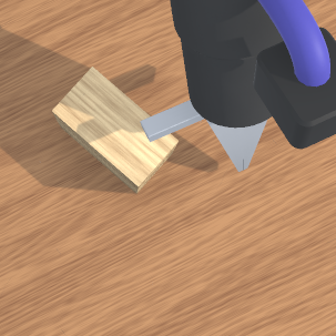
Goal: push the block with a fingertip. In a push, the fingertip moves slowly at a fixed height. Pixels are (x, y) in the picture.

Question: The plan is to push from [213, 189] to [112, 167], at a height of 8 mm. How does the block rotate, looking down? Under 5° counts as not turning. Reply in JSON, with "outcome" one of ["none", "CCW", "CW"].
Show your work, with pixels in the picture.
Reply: In the picture, it goes mostly left.
The center of mass is at [115, 133]. Projected to the push's height, it's at [116, 138].
The push's line passes below the center of mass.
Pushing left, below the center of mass, turns it clockwise.
Answer: {"outcome": "CW"}
